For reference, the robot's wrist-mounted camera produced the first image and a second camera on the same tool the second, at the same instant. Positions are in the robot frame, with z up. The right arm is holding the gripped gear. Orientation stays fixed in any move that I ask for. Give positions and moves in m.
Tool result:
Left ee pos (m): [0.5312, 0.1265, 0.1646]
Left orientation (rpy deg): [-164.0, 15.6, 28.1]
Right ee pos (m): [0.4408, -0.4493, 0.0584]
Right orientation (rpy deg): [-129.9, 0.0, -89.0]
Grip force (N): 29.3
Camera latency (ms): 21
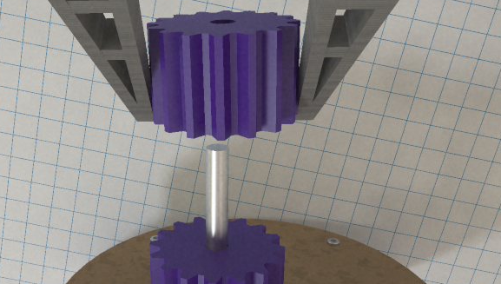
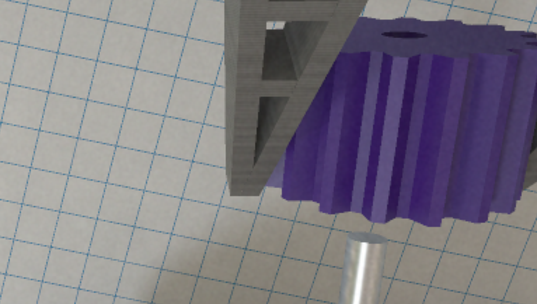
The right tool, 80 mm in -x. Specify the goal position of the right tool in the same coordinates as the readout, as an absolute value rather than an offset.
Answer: [0.3608, -0.4493, 0.0584]
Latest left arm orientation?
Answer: [-164.0, 15.6, 28.1]
